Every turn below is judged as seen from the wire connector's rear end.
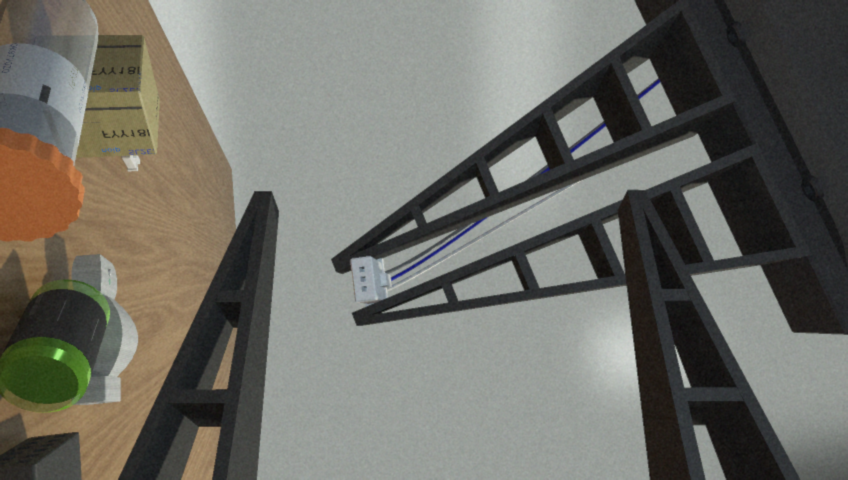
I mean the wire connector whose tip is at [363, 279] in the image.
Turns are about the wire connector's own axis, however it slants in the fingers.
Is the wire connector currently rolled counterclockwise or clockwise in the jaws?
counterclockwise
